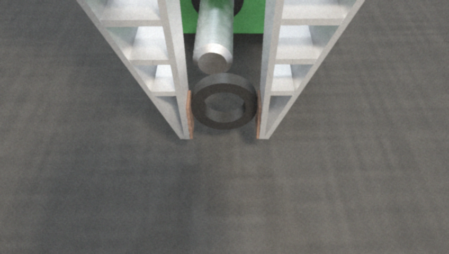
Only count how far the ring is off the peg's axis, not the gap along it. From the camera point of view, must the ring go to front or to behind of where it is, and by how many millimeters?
To front, 8.9 mm
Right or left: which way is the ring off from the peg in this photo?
It's off to the right.
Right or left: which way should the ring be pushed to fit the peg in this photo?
It should be pushed to the left.
